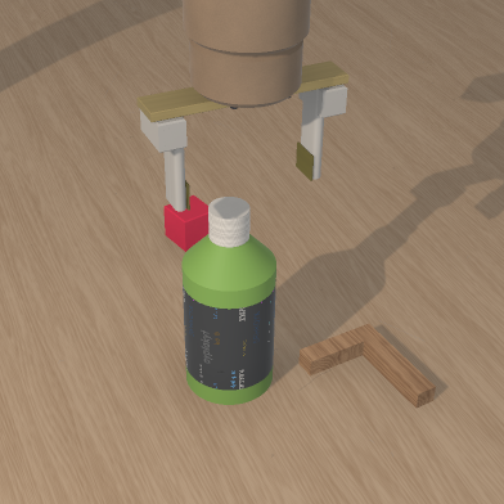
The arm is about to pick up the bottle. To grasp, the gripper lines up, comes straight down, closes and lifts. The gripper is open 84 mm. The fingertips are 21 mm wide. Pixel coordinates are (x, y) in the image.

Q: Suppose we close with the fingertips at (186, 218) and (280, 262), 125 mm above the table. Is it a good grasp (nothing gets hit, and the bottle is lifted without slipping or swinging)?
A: Yes.
